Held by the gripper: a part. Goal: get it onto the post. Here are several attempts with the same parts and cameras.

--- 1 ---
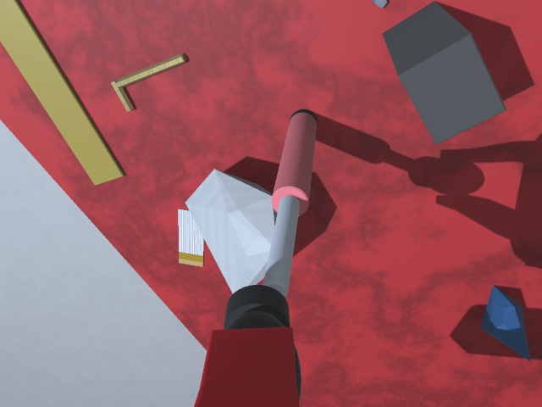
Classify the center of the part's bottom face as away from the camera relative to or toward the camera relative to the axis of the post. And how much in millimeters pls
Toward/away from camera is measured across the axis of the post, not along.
0.6 mm toward
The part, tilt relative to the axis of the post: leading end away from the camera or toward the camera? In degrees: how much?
6° away
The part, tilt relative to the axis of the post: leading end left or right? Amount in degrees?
7° left
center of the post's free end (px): (274, 292)
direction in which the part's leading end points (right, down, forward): [0.01, -0.44, 0.90]

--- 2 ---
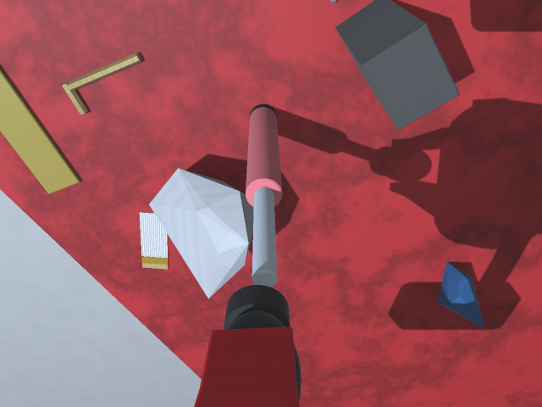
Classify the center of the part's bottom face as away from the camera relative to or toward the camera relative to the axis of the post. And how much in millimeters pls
0.1 mm toward
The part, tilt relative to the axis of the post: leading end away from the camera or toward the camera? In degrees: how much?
6° away
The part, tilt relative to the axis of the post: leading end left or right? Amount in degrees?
1° right
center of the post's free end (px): (264, 280)
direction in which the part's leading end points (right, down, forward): [0.01, -0.44, 0.90]

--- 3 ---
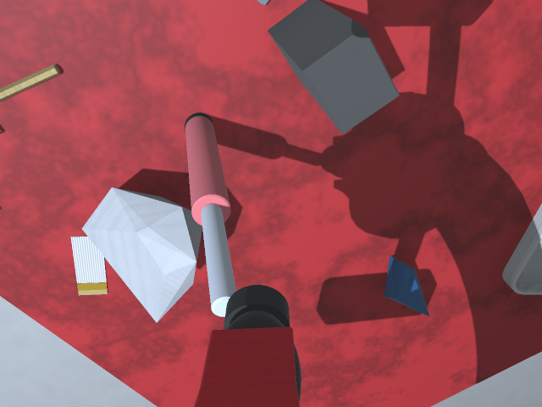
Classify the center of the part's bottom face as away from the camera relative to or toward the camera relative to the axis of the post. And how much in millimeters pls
1.0 mm away
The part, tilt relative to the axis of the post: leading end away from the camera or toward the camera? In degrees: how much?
7° away
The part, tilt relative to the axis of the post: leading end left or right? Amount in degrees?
10° right
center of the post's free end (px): (225, 308)
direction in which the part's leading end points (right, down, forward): [0.01, -0.44, 0.90]

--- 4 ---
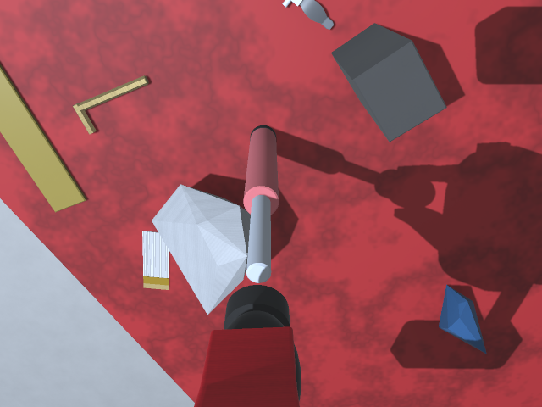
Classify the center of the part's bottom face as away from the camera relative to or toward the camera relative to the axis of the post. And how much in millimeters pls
0.0 mm
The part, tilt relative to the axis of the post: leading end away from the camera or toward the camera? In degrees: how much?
0°
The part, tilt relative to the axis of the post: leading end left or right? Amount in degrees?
0°
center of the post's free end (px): (258, 274)
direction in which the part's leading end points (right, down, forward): [0.01, -0.44, 0.90]

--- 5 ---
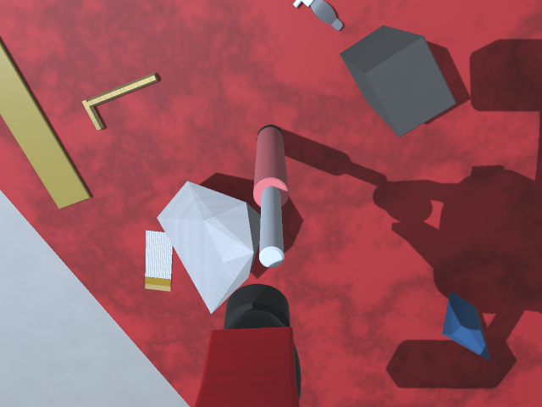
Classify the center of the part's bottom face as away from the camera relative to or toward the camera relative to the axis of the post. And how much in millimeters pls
5.4 mm away
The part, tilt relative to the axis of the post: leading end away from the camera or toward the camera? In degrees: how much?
3° toward
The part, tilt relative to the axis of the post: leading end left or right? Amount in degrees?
0°
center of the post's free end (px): (271, 258)
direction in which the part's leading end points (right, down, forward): [0.01, -0.46, 0.89]

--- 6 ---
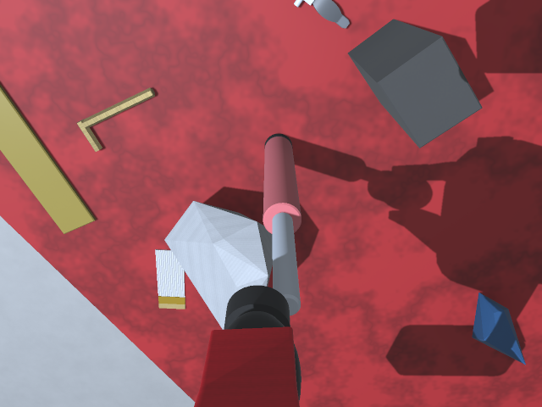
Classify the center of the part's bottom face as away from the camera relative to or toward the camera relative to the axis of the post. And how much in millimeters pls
0.9 mm away
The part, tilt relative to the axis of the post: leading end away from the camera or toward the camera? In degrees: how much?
0°
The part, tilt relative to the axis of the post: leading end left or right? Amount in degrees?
0°
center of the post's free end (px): (286, 307)
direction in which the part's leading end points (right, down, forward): [0.01, -0.44, 0.90]

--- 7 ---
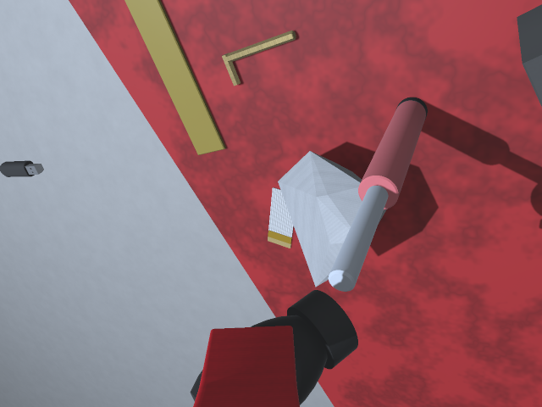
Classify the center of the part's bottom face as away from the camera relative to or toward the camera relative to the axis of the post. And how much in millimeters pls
2.0 mm toward
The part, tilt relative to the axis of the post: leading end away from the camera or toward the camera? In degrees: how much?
17° toward
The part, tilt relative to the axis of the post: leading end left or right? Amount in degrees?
27° right
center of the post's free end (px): (340, 282)
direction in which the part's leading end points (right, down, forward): [0.80, -0.46, 0.39]

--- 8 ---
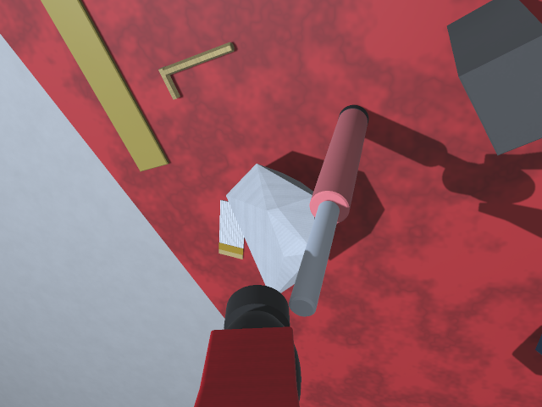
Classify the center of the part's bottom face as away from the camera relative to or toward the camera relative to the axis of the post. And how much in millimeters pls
3.7 mm away
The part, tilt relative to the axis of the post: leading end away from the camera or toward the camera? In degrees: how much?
11° away
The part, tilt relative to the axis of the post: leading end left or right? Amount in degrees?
13° left
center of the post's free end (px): (301, 308)
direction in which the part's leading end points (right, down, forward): [0.01, -0.44, 0.90]
